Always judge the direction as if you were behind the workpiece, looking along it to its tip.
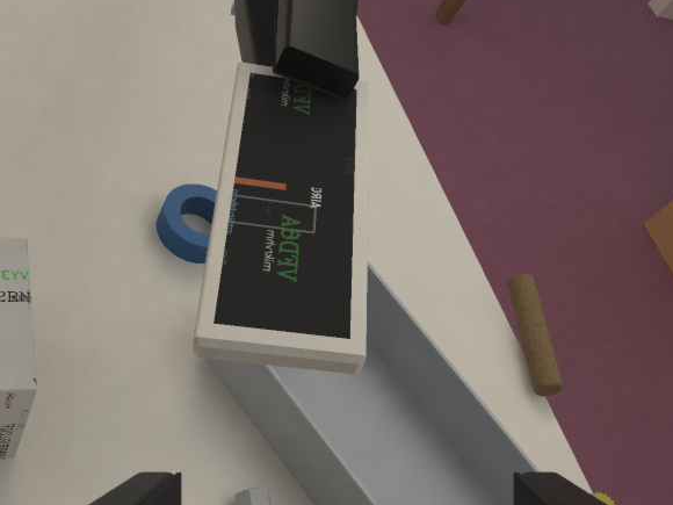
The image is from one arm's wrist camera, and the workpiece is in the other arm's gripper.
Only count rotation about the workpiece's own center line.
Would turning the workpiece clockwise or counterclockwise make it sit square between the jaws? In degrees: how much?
Counterclockwise, 16°
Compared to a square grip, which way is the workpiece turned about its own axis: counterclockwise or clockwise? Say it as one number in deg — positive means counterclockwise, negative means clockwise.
-16
